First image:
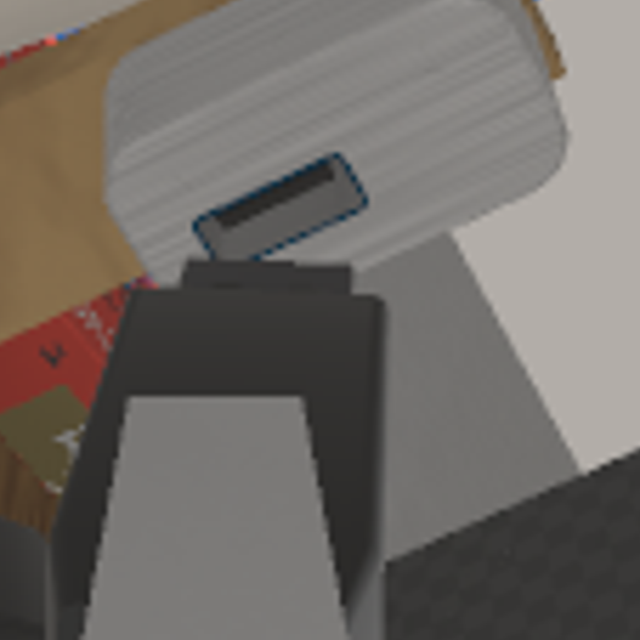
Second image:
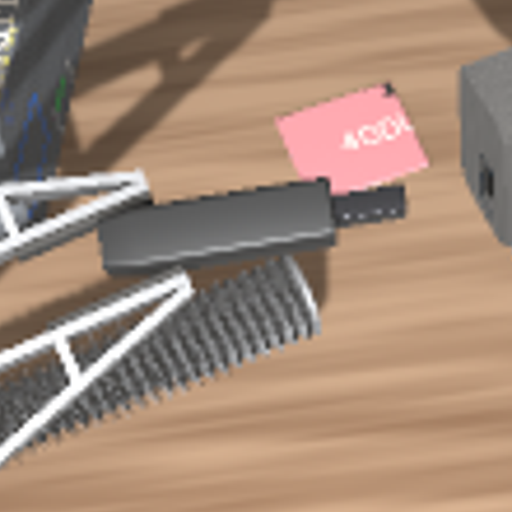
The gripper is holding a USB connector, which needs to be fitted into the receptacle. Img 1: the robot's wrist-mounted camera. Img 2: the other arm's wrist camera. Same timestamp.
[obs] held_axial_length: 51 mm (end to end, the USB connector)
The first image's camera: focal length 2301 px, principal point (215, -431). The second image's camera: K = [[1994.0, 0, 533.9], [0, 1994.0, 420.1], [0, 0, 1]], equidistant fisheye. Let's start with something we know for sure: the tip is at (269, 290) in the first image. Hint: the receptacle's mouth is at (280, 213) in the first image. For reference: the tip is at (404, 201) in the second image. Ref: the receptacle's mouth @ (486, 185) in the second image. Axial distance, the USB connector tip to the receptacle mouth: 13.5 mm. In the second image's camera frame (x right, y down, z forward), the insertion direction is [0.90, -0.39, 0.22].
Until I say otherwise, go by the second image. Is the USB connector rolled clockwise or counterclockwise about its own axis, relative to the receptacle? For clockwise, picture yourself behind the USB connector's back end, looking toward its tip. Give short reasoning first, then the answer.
Across its tip, its midline runs from (402, 187) to (407, 214)
Matched to the receptacle, that would run from (402, 190) to (406, 211)
So it's rolled about 28° clockwise
=> clockwise
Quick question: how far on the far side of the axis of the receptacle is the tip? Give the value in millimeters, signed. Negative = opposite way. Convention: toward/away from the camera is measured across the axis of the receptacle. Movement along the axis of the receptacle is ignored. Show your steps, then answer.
The second image: tip at (404, 201), receptacle at (486, 185)
The first image: tip at (269, 290), receptacle at (280, 213)
Let g be the gap along the axis, d the offset away from the second image's camera, and s the offset downward in the second image
s ≈ -2.7 mm
In the second image it looks 13.6 mm out along the axis: 0.97 g + 0.24 d = 13.6
In the first image it looks -1.4 mm across the axis (right is positive): -0.98 d - 0.19 s = -1.4
Solving: g = 13.5 mm, d = 2.0 mm
=> +2.0
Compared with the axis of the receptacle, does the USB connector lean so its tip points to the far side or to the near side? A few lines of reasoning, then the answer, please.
If it were straight, the USB connector would be seen about 79° from end-on
It's seen about 87° from end-on
Its back end leans 87 - 79 = 8° to the far side, so its tip points to the near side
=> near side
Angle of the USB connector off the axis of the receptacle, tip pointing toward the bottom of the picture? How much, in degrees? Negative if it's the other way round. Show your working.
Tip at (404, 201)
50 mm back along its center line: (108, 248)
If it were straight, that would be at (126, 315)
The difference has a component of 69.5 px toward the top of the picture
At about 6.07 px/mm, that's 69.5 / 6.07 = 11.4 mm
Its back end leans asin(11.4 / 50) = 13° that way, so its tip points toward the bottom of the picture
=> +13
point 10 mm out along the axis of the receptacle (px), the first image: (288, 293)
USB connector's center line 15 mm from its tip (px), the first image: (253, 380)
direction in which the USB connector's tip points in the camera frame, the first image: [0.09, -0.08, 0.99]
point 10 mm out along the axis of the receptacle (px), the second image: (432, 207)
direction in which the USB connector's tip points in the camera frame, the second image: [0.98, -0.16, 0.10]
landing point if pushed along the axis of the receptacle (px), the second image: (478, 171)
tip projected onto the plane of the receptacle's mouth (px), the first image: (259, 182)
